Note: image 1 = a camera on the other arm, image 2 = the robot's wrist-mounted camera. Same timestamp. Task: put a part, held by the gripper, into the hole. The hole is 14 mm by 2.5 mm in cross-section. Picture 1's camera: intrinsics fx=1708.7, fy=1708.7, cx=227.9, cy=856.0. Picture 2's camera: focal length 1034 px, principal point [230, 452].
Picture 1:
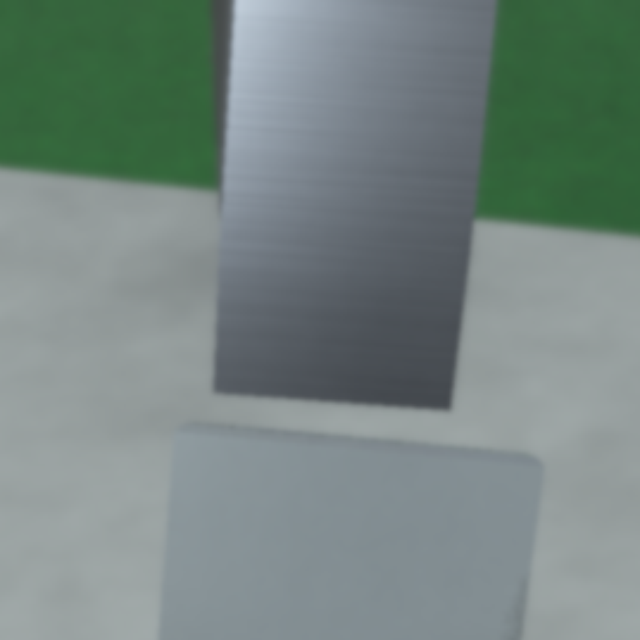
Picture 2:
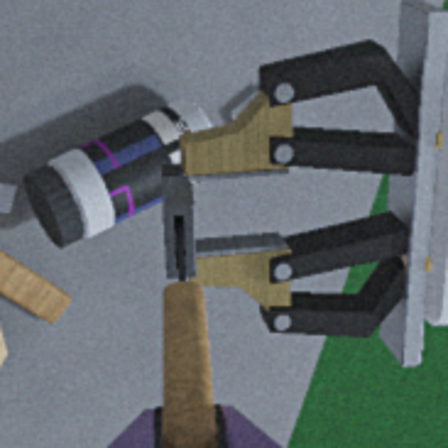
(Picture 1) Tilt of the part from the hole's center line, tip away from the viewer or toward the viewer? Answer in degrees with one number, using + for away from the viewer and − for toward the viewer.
0
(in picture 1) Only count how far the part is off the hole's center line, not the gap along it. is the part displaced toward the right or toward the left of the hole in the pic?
toward the left
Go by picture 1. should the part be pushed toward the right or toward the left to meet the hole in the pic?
toward the right
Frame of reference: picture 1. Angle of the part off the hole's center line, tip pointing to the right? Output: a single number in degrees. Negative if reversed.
1
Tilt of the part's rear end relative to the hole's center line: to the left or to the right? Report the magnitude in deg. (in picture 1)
1° left
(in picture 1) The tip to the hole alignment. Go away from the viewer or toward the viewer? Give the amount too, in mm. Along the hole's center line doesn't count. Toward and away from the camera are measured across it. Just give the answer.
0.2 mm away
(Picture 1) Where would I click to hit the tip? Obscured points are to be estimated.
[331, 402]
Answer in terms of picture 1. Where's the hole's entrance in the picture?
[359, 438]
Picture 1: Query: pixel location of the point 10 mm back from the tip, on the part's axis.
[348, 203]
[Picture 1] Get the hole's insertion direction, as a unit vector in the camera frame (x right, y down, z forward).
[-0.09, 0.96, 0.27]
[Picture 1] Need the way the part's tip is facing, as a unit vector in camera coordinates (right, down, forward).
[-0.07, 0.96, 0.27]
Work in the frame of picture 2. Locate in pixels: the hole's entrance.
[180, 242]
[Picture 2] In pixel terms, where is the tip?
[181, 251]
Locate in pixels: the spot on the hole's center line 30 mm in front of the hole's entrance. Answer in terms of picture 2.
[182, 289]
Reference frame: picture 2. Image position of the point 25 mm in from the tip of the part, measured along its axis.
[183, 292]
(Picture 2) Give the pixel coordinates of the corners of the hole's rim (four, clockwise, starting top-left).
[173, 215], [183, 215], [186, 269], [176, 269]
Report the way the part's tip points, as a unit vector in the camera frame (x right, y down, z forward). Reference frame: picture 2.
[-0.06, -0.54, 0.84]
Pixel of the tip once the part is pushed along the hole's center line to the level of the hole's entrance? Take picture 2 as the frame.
[181, 249]
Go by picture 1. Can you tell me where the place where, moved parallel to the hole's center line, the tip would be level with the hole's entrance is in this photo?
[328, 435]
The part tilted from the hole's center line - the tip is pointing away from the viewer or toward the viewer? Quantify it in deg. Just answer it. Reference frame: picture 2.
1° toward
